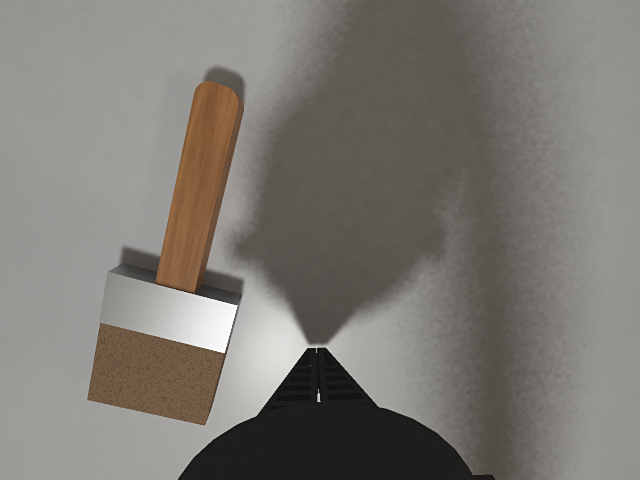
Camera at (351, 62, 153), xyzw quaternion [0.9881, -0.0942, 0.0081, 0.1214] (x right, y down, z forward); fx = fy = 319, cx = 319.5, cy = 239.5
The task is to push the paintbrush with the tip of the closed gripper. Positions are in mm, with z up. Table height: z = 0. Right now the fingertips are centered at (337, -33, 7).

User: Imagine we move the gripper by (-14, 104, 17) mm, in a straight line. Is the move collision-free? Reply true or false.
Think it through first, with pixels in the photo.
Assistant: Path of the gripper's tip: (316, 354) to (231, 153)
Height above the table: 7 mm to 24 mm
Nothing is in the way.
Answer: true
